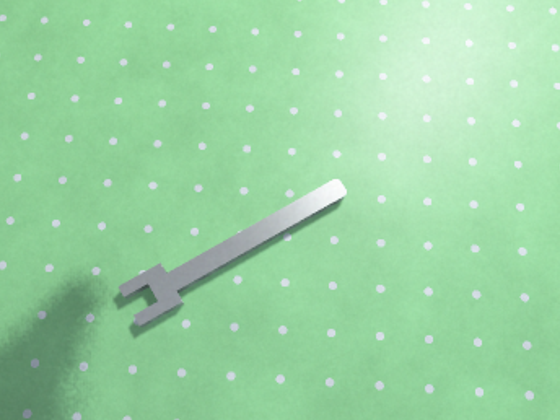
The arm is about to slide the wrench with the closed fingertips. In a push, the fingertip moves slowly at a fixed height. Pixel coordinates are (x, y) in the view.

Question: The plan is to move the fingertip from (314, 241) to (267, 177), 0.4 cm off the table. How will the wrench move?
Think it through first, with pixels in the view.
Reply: In the view, it goes mostly up.
The center of mass is at (228, 251).
The push's line passes right of the center of mass.
Pushing up, right of the center of mass, turns it counterclockwise.
Answer: It slides, and turns counterclockwise by about 30° (seen from above).
